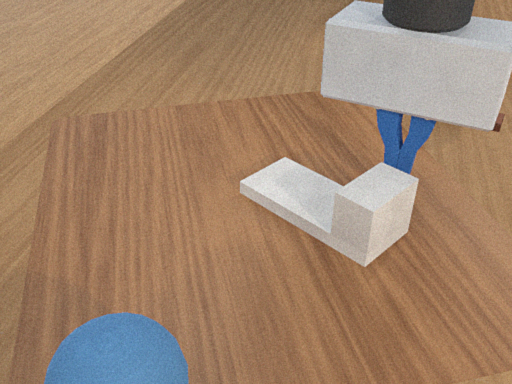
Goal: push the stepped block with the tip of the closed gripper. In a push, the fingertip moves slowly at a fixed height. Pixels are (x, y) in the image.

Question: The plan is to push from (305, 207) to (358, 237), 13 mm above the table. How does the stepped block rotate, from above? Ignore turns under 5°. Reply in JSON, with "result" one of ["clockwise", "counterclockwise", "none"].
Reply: {"result": "counterclockwise"}
